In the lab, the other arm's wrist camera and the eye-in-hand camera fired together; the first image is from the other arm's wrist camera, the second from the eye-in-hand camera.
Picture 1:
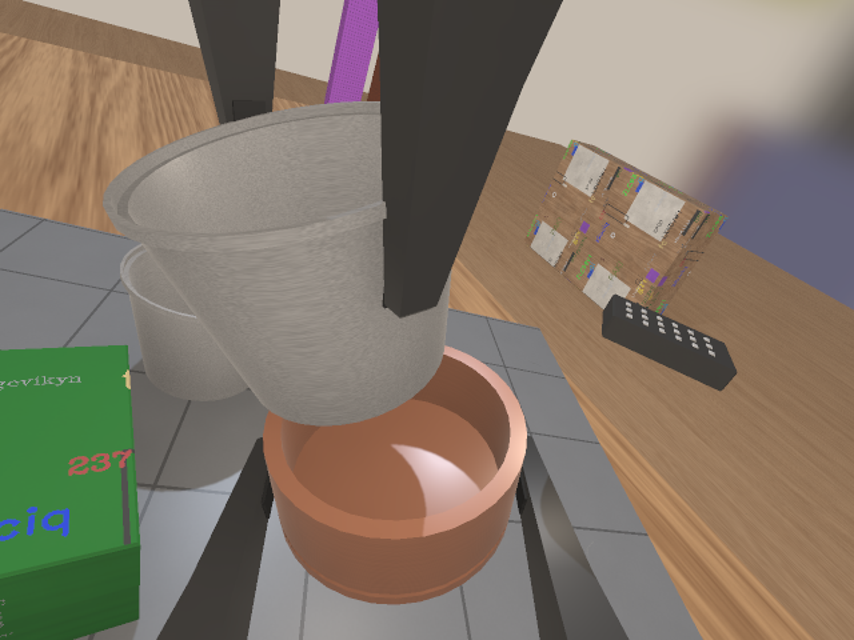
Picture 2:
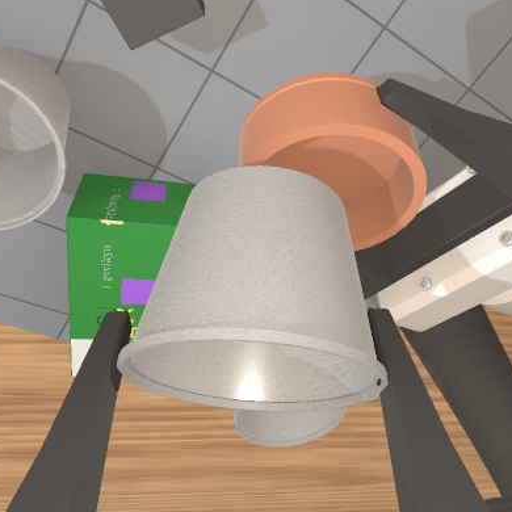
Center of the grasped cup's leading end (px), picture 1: [348, 349]
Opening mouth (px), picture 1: [397, 417]
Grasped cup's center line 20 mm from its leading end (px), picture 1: [327, 273]
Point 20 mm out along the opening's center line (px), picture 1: [398, 340]
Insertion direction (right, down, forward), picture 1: [-0.05, 0.81, 0.58]
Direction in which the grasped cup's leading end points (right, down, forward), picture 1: [0.10, 0.78, 0.62]
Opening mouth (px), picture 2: [330, 198]
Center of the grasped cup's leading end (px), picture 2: [266, 215]
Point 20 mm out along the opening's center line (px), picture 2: [336, 256]
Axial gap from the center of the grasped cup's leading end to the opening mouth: 6.1 mm
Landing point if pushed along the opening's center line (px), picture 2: [266, 198]
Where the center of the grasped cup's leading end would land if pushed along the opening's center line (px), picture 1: [349, 370]

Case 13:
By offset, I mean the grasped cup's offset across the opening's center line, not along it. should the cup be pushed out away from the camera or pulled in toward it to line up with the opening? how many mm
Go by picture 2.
pushed out away from the camera, 1.4 mm

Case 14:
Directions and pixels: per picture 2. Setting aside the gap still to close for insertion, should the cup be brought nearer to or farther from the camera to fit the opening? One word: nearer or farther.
farther

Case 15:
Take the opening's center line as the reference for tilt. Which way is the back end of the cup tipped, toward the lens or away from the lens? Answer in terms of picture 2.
Away from the lens

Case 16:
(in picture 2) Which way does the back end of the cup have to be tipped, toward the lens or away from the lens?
Toward the lens

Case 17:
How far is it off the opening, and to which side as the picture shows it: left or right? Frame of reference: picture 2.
18.0 mm to the left

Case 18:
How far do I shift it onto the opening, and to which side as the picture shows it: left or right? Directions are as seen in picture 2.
18.0 mm to the right

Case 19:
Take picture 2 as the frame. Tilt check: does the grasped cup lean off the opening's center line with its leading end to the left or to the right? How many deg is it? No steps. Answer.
4° right

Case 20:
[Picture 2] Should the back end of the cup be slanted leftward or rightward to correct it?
It should be slanted rightward.

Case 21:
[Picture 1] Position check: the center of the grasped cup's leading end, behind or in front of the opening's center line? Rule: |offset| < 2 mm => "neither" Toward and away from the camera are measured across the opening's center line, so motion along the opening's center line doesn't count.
Behind

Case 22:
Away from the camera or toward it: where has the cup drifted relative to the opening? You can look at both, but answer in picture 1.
Away from it

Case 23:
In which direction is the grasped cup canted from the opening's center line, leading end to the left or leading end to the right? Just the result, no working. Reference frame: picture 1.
Right

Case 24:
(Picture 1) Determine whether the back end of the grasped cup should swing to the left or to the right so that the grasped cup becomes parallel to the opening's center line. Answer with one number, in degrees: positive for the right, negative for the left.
9
